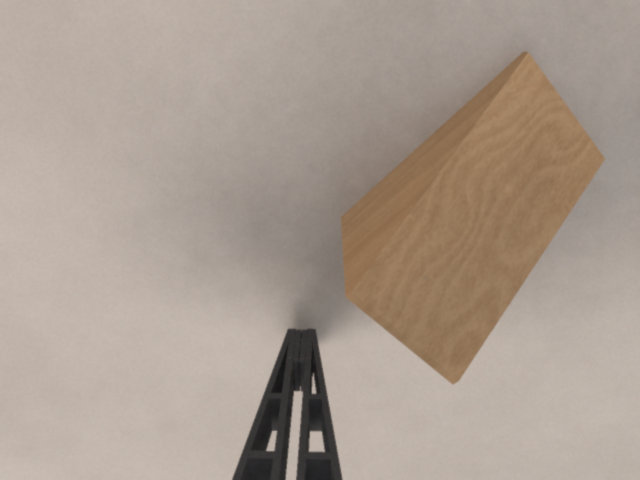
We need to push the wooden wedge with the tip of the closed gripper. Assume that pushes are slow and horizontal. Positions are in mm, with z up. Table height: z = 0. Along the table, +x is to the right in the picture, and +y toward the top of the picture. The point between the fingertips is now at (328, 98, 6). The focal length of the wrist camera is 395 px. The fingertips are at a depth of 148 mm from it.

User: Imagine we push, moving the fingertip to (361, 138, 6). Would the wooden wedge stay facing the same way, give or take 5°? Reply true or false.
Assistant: true

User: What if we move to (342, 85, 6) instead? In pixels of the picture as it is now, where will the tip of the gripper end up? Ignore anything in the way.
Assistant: (340, 369)
